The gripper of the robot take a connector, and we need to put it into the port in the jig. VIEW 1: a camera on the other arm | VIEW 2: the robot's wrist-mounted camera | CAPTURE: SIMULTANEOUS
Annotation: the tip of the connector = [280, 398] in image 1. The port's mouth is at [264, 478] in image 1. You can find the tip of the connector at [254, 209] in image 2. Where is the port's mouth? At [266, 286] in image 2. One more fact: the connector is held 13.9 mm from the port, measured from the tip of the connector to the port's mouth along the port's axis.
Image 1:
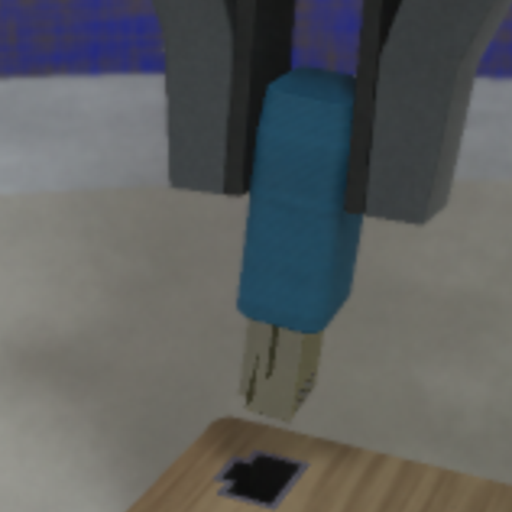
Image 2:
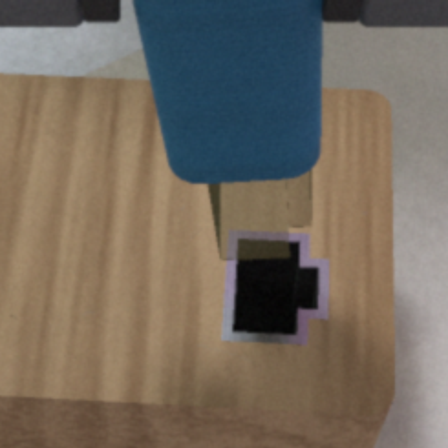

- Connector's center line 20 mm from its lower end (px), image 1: [299, 270]
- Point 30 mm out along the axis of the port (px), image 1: [272, 291]
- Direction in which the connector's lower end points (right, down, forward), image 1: [-0.08, 0.83, 0.55]
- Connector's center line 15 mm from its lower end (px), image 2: [243, 101]
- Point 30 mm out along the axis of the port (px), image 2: [283, 93]
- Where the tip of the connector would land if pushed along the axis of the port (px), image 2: [250, 284]
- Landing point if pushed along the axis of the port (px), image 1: [276, 482]
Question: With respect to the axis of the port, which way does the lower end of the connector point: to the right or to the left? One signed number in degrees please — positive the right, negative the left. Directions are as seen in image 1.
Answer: -5
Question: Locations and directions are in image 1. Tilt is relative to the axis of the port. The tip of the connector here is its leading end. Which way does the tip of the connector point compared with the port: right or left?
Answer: Left
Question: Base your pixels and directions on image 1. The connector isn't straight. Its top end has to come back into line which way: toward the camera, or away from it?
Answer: away
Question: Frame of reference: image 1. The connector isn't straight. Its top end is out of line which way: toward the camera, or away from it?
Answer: toward
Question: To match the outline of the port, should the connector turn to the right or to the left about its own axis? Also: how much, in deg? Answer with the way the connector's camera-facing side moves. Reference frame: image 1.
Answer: 3° left
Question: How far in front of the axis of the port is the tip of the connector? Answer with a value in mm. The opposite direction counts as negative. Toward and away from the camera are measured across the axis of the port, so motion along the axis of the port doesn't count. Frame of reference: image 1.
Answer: 0.7
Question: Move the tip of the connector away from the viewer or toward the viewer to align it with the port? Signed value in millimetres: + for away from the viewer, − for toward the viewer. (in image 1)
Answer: 0.7
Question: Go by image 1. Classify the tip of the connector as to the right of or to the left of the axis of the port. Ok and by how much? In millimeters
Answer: 1.7 mm right
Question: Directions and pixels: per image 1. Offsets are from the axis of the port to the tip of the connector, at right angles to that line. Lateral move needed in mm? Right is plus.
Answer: -1.7 mm
